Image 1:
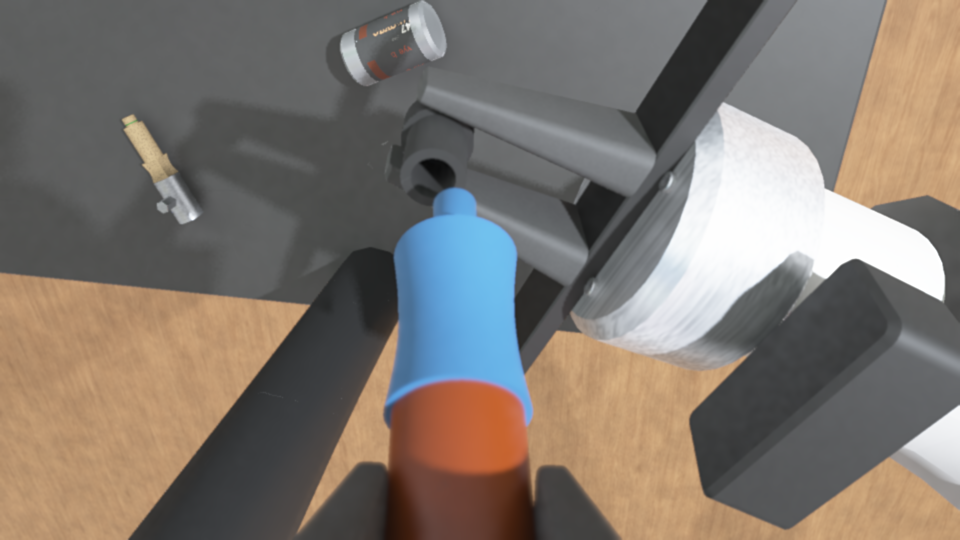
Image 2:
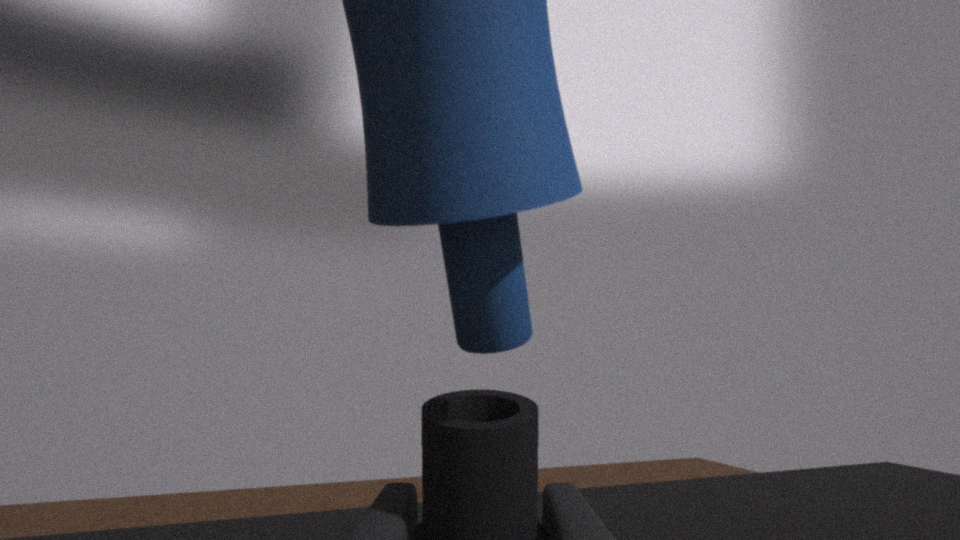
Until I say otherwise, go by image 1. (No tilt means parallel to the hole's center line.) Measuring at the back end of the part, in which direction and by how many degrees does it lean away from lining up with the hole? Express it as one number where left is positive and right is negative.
-3°
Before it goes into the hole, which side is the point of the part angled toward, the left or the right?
It's angled toward the left.
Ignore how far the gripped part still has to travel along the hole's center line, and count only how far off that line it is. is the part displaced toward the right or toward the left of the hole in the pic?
toward the right
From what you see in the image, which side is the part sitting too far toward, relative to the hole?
The right
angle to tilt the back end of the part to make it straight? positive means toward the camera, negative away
+10°
